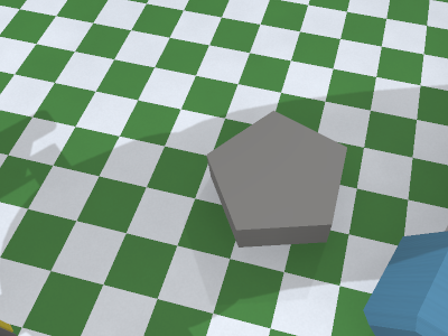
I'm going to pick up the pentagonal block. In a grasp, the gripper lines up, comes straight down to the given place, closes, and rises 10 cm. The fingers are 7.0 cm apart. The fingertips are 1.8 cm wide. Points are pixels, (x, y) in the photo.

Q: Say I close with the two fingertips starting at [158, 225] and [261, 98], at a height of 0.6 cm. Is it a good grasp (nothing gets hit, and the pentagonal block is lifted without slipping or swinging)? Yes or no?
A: No
